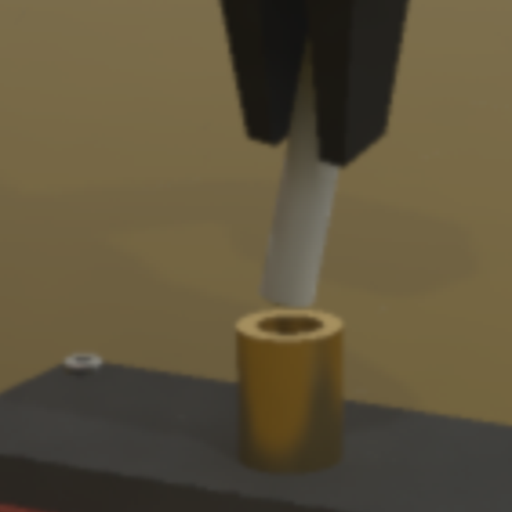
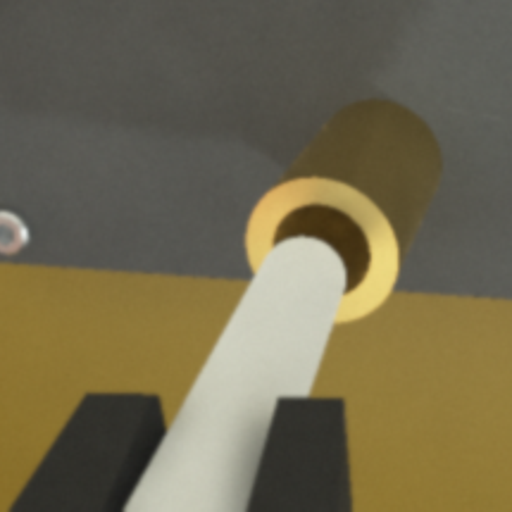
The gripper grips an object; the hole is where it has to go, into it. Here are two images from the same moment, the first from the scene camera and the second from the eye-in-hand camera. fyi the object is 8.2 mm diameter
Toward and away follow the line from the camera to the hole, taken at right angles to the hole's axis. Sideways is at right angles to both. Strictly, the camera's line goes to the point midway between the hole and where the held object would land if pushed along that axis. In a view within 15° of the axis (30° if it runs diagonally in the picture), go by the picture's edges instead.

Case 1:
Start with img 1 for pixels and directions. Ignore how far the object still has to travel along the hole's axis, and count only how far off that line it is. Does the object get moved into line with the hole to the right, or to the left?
right
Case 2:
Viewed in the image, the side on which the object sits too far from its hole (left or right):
Left
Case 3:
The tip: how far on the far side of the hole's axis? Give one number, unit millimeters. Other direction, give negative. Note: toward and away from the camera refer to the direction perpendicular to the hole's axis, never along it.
0
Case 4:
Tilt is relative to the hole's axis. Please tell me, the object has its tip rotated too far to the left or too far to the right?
Too far to the left.
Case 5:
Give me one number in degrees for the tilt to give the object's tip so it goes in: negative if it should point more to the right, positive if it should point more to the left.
-11°
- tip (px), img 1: (285, 301)
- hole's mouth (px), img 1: (289, 324)
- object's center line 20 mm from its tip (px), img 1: (309, 174)
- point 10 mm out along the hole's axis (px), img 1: (289, 261)
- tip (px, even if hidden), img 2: (304, 276)
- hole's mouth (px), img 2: (321, 251)
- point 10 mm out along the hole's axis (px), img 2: (283, 310)
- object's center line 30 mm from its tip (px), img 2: (206, 494)
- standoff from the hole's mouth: 4 mm
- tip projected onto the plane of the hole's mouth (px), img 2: (317, 255)
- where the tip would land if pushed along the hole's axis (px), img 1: (285, 325)
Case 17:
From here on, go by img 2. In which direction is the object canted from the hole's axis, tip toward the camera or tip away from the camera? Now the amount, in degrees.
away, 10 deg
